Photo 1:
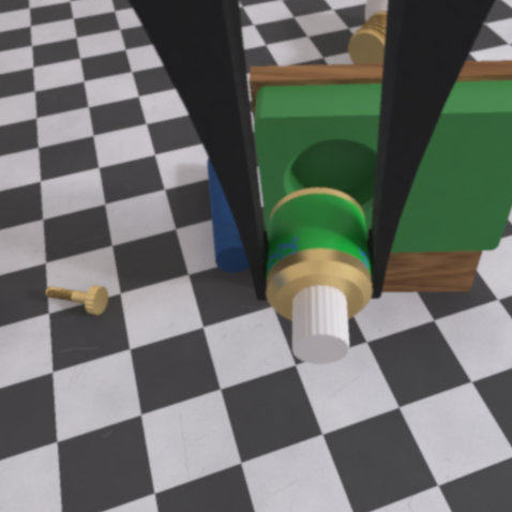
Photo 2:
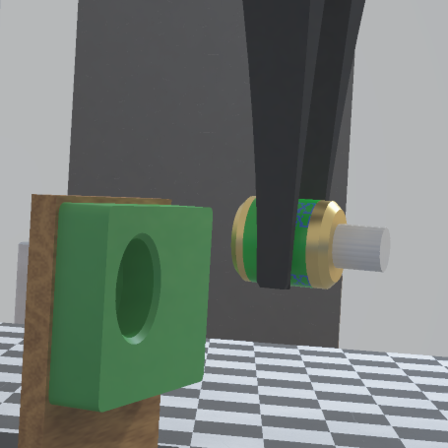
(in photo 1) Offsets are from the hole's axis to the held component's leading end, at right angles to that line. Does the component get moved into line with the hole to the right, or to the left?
right

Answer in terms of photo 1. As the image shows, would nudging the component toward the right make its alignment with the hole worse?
No

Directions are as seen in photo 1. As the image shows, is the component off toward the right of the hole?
No

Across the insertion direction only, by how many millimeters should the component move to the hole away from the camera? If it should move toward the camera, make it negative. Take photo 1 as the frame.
+17 mm
